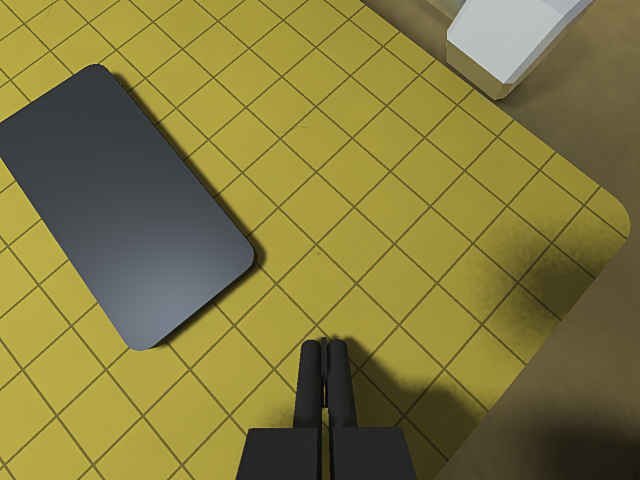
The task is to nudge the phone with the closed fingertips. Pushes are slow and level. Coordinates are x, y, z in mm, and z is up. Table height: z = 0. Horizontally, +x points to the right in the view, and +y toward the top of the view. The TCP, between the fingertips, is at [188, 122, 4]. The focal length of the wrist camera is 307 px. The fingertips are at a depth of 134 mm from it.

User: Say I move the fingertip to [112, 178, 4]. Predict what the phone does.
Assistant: It slides along with almost no turn.
